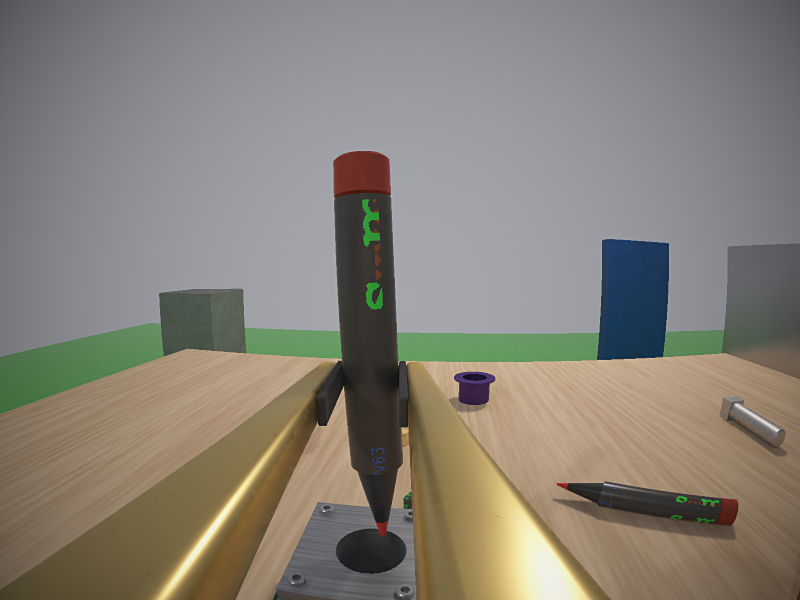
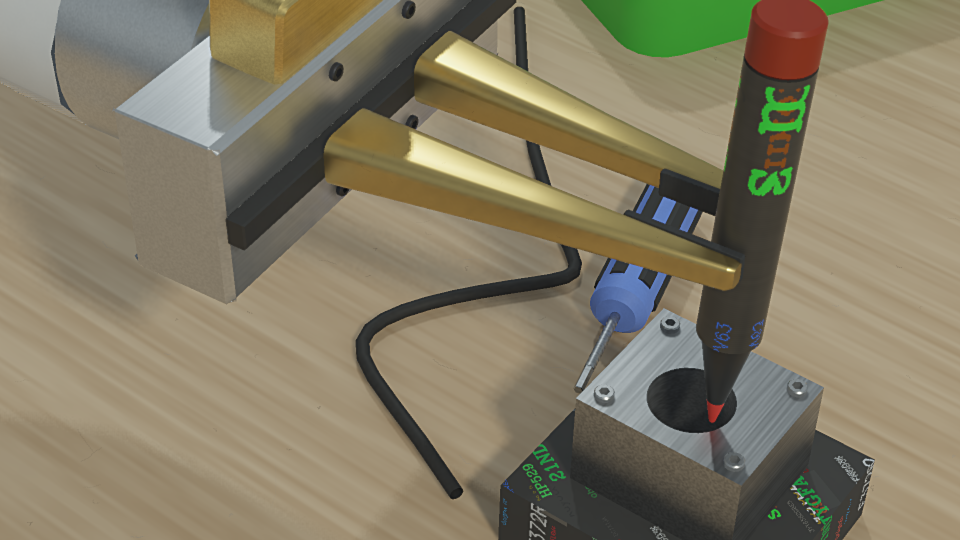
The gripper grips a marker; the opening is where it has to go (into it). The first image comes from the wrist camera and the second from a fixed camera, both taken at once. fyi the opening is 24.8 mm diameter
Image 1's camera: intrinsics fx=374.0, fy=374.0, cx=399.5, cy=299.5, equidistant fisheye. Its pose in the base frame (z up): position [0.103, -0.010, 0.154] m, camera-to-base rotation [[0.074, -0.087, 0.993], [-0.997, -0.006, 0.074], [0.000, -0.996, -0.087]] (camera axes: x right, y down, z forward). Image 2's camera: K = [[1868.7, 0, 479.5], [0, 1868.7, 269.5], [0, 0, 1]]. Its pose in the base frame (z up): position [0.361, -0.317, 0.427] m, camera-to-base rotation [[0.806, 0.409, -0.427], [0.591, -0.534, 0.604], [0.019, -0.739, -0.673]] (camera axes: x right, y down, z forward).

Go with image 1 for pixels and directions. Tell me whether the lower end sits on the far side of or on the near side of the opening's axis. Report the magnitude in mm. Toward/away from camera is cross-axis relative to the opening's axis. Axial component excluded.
7.9 mm to the far side

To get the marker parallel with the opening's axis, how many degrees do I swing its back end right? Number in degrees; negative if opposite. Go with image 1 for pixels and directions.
2.4

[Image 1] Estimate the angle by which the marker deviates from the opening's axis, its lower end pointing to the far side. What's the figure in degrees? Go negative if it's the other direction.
-1.1
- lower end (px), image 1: (383, 535)
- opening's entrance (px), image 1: (371, 549)
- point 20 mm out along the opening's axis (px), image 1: (368, 507)
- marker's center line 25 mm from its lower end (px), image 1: (378, 480)
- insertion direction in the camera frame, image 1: [0.00, 1.00, 0.09]
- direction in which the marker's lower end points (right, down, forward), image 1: [0.04, 1.00, 0.07]
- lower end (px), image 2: (712, 420)
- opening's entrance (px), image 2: (691, 399)
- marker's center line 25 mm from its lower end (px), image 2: (725, 352)
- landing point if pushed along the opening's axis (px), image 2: (711, 420)
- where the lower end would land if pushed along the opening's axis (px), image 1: (383, 535)

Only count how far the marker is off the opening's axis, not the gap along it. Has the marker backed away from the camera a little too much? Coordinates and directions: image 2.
No

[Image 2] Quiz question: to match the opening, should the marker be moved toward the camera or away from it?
Away from it

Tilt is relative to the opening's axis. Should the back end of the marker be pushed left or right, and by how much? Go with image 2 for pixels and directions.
Left, 1.7°

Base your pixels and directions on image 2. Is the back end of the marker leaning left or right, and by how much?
Right, 1.7°
